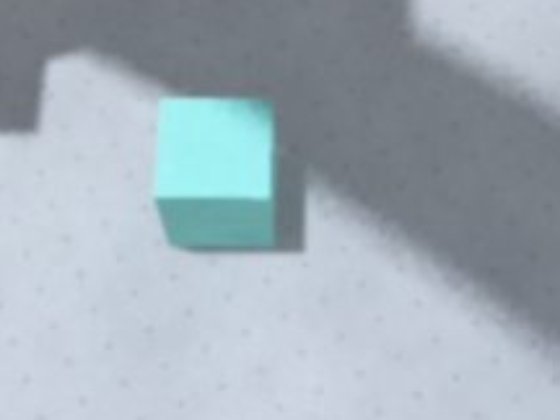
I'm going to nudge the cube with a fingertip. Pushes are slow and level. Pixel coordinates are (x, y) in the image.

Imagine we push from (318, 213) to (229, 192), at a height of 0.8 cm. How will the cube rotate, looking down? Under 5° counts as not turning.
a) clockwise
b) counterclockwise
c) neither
c
